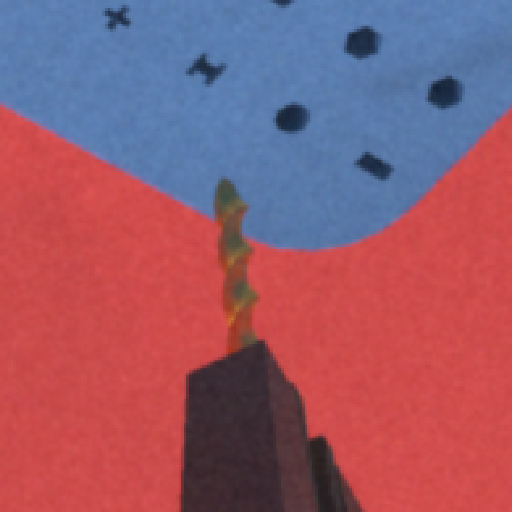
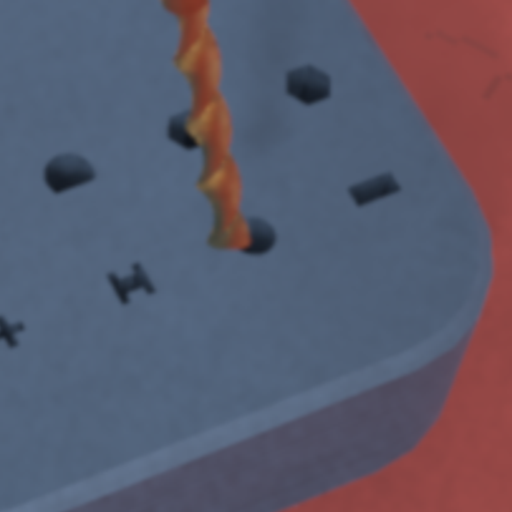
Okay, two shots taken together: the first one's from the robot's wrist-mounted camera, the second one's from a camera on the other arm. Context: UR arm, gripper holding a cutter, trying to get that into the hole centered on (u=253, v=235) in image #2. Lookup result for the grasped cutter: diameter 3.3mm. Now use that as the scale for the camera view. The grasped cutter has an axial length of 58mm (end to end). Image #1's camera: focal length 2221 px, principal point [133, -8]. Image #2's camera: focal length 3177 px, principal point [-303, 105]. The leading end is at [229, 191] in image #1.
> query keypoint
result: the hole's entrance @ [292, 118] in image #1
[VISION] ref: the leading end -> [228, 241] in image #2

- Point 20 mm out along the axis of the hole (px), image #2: [288, 99]
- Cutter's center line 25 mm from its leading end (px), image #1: [244, 333]
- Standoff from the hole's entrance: 10.7 mm
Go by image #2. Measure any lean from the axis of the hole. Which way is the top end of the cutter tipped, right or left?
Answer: It's tipped left.
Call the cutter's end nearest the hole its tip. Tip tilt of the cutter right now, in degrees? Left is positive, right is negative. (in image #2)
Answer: -12°
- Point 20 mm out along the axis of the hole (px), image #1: [327, 251]
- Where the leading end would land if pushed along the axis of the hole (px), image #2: [211, 310]
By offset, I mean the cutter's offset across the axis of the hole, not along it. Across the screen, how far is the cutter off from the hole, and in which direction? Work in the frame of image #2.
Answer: 1.7 mm to the left
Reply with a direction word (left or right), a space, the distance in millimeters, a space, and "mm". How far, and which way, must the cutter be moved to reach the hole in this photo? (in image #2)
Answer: right 1.7 mm
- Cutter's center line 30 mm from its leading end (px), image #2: [188, 16]
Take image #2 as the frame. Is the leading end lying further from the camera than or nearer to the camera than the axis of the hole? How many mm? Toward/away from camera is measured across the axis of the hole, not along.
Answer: Nearer, 7.4 mm
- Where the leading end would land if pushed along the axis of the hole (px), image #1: [214, 123]
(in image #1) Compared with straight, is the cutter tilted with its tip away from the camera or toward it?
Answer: It's tilted with its tip away from the camera.
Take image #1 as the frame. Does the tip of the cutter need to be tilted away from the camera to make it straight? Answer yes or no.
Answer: no
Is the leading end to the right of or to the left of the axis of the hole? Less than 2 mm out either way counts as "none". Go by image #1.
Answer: Left
